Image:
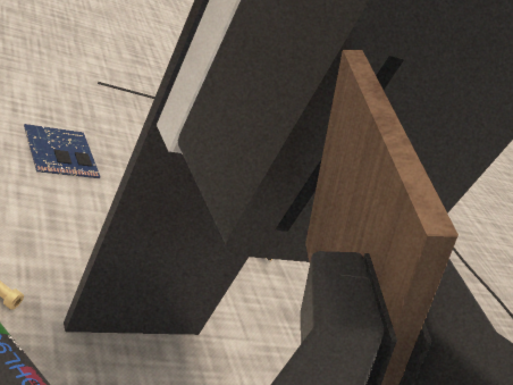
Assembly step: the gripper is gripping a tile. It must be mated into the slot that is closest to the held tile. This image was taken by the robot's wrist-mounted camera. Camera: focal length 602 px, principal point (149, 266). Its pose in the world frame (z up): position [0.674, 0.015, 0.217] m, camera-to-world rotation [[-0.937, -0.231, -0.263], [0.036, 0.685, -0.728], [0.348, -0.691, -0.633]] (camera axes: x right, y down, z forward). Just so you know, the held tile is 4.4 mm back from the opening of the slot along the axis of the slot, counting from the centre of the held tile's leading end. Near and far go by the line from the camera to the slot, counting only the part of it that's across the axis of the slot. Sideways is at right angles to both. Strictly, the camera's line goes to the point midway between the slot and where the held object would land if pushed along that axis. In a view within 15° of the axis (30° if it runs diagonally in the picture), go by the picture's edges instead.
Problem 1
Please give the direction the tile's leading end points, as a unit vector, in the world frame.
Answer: [-0.12, -0.99, -0.01]
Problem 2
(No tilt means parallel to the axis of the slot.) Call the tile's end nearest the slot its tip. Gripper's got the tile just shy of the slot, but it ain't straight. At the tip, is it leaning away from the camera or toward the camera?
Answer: Away
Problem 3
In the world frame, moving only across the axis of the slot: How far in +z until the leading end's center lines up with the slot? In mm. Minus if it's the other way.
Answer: -1
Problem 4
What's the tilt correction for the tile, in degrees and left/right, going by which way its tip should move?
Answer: 10° left
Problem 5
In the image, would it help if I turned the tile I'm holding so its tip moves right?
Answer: No
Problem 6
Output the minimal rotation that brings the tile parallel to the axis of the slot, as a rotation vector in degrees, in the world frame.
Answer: [-1, 0, 20]
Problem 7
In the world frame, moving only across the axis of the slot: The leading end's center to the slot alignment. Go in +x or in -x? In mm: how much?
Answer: -x, 4 mm
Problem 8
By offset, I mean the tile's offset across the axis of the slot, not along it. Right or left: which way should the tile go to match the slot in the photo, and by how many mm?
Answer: Right, 1 mm
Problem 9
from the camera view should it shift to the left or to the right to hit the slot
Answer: to the right
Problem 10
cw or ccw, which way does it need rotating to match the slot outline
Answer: cw
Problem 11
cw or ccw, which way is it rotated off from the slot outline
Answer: ccw
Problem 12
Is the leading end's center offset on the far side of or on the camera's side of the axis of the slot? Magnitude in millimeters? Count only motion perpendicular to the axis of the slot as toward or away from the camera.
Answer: Camera's side, 4 mm
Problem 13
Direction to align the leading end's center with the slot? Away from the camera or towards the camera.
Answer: Away
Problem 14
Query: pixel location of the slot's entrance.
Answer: (332, 153)
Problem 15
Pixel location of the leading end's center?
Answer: (330, 157)
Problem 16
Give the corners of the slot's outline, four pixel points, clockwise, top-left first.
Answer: (389, 55), (404, 59), (288, 231), (274, 230)
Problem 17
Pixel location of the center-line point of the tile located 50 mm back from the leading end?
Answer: (372, 297)
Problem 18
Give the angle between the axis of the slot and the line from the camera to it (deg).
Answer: 48°
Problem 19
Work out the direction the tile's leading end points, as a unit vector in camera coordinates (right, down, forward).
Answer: [0.08, -0.64, 0.76]
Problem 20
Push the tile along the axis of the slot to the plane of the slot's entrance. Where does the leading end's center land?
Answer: (322, 147)
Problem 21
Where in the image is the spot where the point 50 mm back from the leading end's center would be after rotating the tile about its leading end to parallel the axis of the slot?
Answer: (447, 315)
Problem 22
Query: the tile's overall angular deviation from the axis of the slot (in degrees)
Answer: 20°
